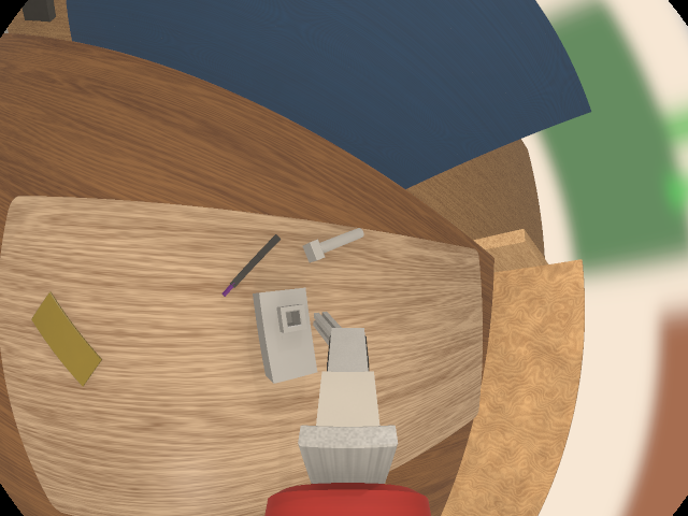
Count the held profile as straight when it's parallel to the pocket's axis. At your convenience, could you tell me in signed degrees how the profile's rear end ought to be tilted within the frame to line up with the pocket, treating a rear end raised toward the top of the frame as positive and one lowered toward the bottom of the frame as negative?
+26°
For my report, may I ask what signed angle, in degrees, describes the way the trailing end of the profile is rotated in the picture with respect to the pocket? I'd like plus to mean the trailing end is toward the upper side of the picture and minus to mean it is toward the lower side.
-26°
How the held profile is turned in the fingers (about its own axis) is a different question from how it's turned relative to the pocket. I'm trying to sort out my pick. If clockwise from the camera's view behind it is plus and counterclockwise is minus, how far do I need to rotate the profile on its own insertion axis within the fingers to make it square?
-9°
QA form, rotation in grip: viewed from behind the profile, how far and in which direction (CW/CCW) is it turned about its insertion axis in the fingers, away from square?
9° CW
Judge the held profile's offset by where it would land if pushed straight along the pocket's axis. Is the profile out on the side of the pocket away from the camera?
Yes
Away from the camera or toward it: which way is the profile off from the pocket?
away
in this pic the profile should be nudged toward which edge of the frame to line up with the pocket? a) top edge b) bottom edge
b
